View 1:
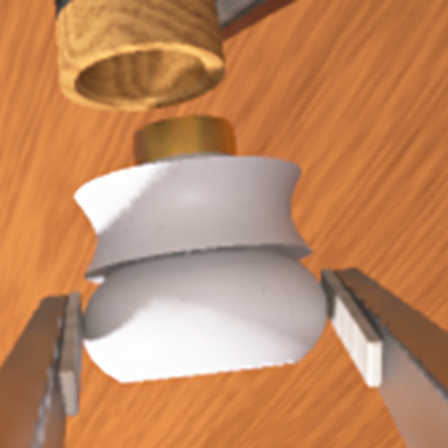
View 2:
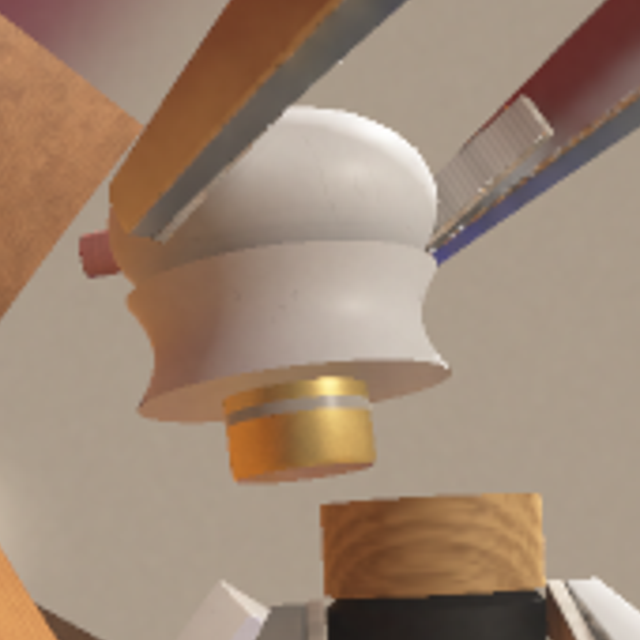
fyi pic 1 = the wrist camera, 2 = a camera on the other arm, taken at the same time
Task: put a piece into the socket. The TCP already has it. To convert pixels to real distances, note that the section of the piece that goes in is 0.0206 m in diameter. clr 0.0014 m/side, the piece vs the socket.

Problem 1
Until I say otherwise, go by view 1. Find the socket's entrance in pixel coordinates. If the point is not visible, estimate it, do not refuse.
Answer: (143, 79)
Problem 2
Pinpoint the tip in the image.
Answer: (182, 130)
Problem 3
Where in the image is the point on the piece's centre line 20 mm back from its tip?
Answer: (194, 227)
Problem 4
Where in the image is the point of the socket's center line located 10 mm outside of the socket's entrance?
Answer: (148, 129)
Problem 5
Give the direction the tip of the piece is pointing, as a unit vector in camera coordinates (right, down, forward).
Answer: [-0.11, -0.99, 0.05]
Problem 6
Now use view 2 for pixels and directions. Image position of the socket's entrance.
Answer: (430, 499)
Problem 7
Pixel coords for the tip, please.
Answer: (305, 473)
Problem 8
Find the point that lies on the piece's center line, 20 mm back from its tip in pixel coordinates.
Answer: (287, 336)
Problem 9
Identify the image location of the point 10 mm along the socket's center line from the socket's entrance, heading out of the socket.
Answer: (426, 428)
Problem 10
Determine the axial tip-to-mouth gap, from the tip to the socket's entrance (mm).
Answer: 4.7
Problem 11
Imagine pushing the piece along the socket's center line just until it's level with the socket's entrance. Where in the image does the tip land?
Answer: (306, 507)
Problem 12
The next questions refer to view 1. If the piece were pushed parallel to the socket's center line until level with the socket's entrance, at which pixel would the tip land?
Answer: (180, 108)
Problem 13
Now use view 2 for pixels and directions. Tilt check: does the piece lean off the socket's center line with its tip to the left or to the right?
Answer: right
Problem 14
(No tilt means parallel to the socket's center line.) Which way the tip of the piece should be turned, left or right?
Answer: It should be turned to the left.
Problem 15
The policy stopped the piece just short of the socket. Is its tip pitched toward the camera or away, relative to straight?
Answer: Its tip is pitched toward the camera.
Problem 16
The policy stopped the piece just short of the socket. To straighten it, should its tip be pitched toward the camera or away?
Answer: Its tip should be pitched away from the camera.
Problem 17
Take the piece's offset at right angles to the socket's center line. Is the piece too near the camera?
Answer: No
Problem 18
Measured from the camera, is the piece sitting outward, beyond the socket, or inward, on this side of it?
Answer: Outward
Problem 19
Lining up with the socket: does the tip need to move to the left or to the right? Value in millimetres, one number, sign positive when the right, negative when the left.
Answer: 17.3
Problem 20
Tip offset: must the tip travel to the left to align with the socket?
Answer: no
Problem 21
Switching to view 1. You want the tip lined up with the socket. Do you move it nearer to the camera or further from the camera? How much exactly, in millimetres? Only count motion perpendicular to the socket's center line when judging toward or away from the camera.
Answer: 16.4 mm nearer
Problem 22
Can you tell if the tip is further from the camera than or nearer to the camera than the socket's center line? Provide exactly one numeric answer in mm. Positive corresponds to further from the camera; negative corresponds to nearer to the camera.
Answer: 16.4
